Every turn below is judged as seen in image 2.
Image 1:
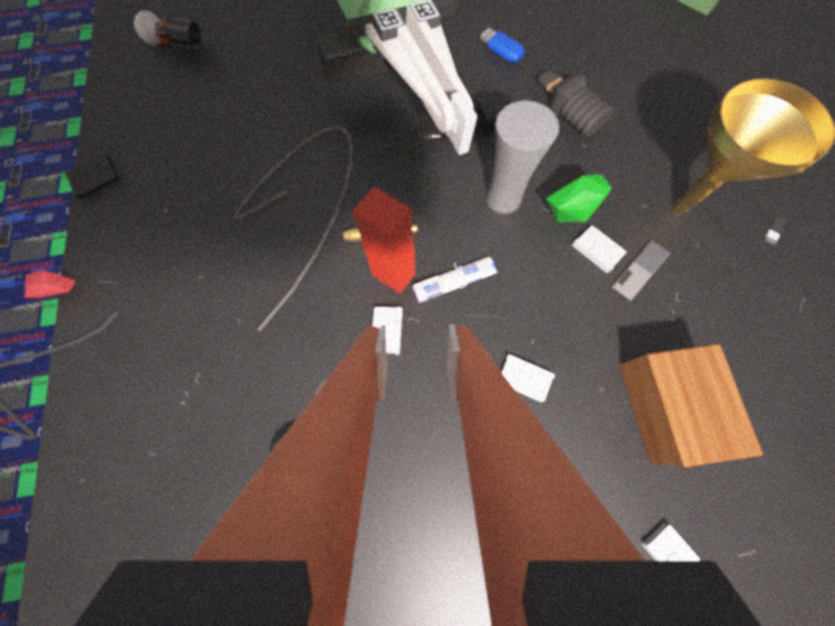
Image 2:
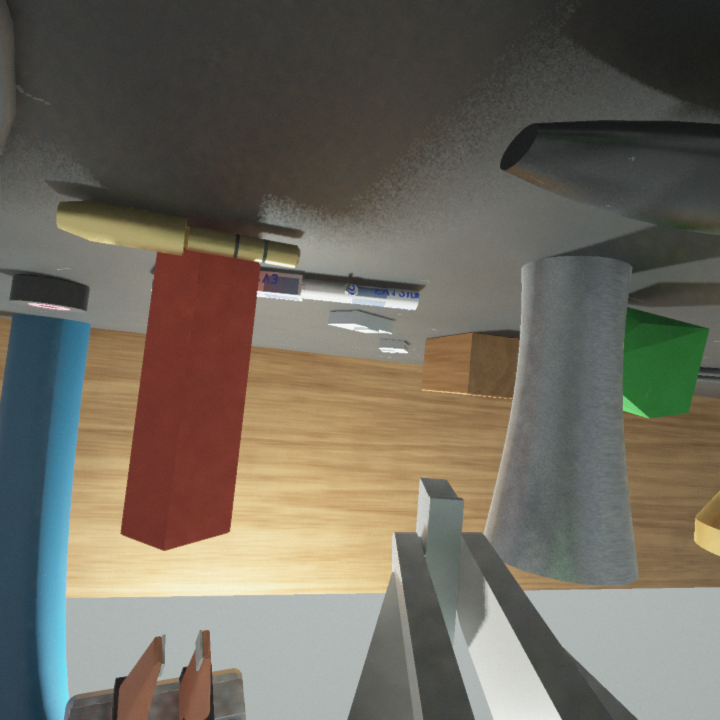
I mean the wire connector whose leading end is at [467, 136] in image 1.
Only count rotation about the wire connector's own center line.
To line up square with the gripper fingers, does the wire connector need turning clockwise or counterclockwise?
counterclockwise
